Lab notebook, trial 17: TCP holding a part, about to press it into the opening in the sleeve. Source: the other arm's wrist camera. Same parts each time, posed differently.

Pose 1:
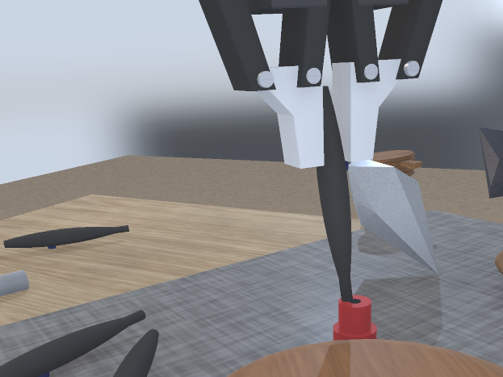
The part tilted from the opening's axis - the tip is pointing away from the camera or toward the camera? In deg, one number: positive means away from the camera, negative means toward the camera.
4

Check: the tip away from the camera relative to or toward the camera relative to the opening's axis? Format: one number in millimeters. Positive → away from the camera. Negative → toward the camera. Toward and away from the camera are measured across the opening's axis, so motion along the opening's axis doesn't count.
0.7

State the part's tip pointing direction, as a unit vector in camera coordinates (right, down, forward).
[0.17, 0.91, 0.38]

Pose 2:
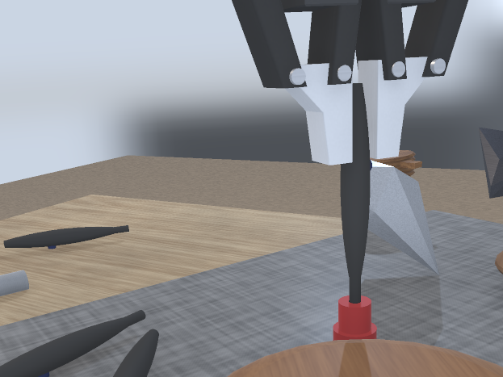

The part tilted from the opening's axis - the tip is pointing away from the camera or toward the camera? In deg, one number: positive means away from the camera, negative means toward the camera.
0

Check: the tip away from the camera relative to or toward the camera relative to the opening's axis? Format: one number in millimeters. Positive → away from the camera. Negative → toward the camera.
0.0

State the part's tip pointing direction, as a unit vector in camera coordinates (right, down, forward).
[0.06, 0.94, 0.34]

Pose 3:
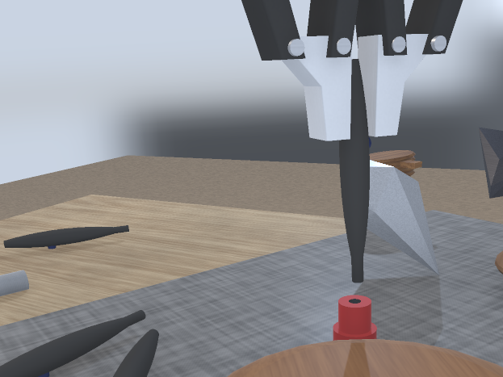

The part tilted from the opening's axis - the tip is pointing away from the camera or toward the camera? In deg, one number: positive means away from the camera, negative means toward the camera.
1

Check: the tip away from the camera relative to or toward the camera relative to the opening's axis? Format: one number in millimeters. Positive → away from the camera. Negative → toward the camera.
0.8

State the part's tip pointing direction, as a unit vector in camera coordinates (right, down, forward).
[0.09, 0.93, 0.35]

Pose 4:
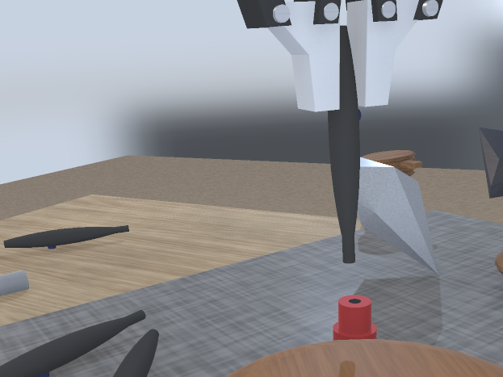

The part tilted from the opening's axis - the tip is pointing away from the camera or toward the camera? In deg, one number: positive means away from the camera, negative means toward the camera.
-4

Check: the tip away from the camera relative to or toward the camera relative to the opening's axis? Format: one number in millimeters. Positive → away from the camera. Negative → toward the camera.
-7.3

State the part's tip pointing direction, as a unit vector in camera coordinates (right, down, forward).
[0.08, 0.96, 0.26]

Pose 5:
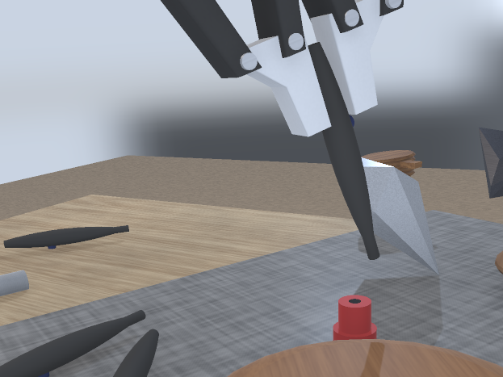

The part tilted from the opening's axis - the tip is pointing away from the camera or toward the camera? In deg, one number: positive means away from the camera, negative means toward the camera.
9

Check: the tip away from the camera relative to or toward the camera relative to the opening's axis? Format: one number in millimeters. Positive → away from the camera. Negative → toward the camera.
2.9

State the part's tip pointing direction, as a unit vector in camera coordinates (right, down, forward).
[0.34, 0.85, 0.41]

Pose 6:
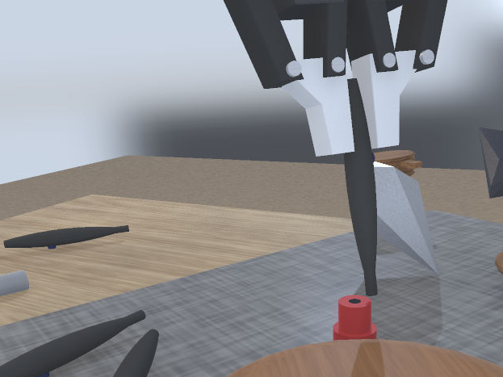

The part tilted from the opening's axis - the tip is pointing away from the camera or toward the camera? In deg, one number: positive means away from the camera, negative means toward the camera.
-8

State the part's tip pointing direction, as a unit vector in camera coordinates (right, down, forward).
[0.14, 0.97, 0.18]

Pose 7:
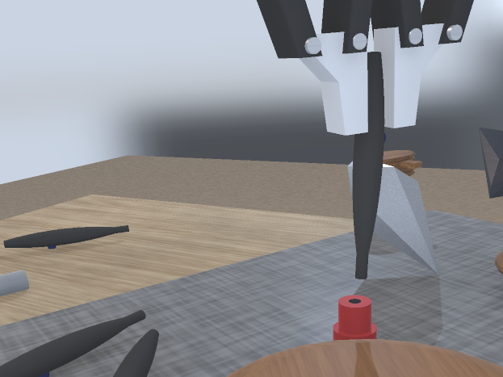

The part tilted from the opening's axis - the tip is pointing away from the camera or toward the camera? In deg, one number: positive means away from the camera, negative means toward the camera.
-7

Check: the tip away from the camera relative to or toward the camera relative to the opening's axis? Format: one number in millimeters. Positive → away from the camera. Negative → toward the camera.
-1.9

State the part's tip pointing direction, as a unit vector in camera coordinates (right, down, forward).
[-0.01, 0.97, 0.24]

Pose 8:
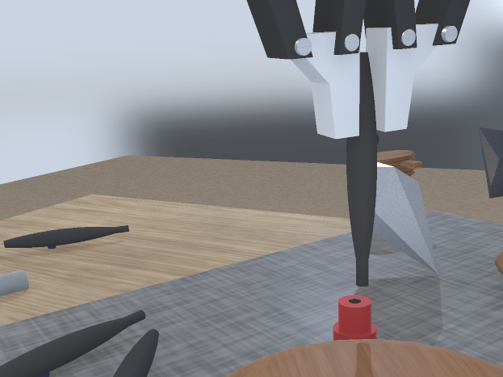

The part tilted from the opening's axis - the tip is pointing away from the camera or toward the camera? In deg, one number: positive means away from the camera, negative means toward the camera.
-7

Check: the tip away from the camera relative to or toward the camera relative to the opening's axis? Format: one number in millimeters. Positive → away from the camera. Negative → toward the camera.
-9.0

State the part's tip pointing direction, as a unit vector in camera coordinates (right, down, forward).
[0.05, 0.97, 0.22]
